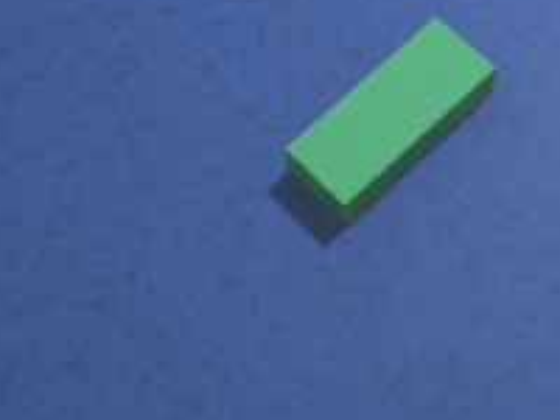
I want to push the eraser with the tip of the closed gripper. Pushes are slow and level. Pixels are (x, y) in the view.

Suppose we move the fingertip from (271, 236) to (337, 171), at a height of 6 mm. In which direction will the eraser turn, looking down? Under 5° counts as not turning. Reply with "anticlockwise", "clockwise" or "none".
none
